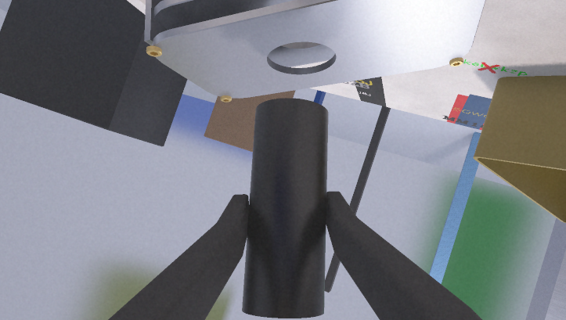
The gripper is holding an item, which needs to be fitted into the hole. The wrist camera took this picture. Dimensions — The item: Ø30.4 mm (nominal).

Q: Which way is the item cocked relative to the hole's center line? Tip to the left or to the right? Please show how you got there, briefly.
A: Tip at (292, 113)
50 mm back along its center line: (286, 234)
If it were straight, that would be at (296, 234)
The difference has a component of 9.2 px to the left
At about 2.56 px/mm, that's 9.2 / 2.56 = 3.6 mm
Its back end leans asin(3.6 / 50) = 4° that way, so its tip points to the right
So: Right
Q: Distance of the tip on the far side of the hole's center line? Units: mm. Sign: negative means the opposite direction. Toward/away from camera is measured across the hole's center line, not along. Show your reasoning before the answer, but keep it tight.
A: Tip at (292, 113), hole at (301, 59)
Gap along the axis ≈ 28.4 mm
Pushed straight in, it lands at (290, 49)
Its miss has a component of 10.3 px nearer to the camera
Scale that way ≈ 1.08 px/mm
Offset = 10.3 / 1.08 = 9.5 mm
So: -9.5
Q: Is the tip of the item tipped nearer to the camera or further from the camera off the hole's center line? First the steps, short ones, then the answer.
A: If it were straight, the item would be seen about 71° from end-on
It's seen about 68° from end-on
Its back end leans 71 - 68 = 3° nearer to the camera, so its tip points further from the camera
So: Further
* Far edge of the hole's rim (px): (301, 74)
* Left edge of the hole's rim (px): (266, 60)
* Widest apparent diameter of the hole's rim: 69 px
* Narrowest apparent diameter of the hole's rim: 32 px
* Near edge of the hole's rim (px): (301, 41)
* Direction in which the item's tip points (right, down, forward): [0.03, -0.98, 0.22]
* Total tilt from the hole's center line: 5°
